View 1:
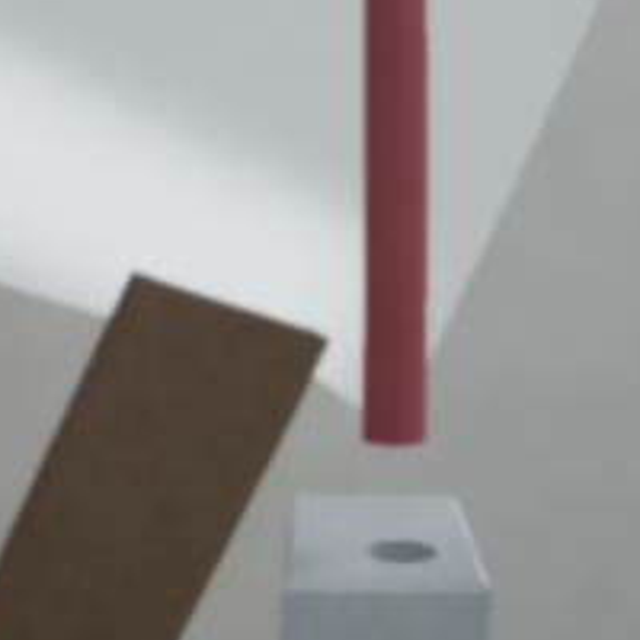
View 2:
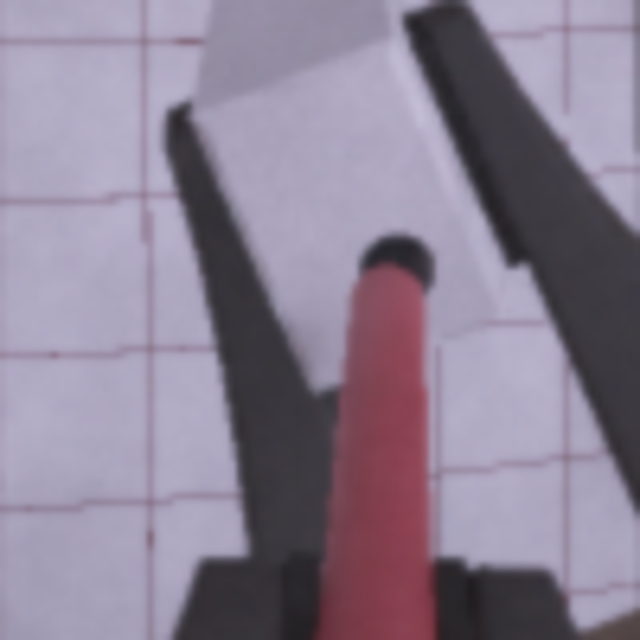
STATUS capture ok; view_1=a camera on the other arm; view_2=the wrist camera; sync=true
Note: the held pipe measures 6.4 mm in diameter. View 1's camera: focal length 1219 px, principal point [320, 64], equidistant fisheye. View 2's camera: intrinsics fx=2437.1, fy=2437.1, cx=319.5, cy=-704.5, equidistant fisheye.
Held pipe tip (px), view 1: [394, 440]
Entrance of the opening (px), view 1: [401, 551]
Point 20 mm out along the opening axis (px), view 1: [408, 357]
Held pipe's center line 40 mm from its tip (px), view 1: [395, 37]
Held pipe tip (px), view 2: [386, 301]
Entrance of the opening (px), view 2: [397, 270]
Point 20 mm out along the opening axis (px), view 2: [407, 339]
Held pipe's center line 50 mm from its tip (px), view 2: [381, 486]
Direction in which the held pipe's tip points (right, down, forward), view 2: [0.03, 0.16, 0.99]
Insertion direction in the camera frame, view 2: [-0.01, 0.10, 0.99]
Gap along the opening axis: 11.4 mm
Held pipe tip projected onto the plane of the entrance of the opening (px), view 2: [382, 263]
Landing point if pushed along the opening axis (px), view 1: [390, 547]
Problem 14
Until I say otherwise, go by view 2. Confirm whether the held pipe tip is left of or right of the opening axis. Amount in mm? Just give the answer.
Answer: Left, 1.3 mm
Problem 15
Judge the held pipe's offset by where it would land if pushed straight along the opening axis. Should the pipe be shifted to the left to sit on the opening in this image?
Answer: No
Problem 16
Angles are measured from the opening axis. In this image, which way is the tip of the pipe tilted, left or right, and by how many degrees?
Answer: Right, 2 degrees
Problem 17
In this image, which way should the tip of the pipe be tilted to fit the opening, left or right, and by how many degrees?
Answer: Left, 2 degrees
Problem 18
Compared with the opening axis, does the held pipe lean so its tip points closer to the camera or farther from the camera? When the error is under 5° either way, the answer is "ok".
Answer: ok
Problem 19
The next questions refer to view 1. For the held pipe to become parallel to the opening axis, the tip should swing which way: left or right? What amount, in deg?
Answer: Left, 1°
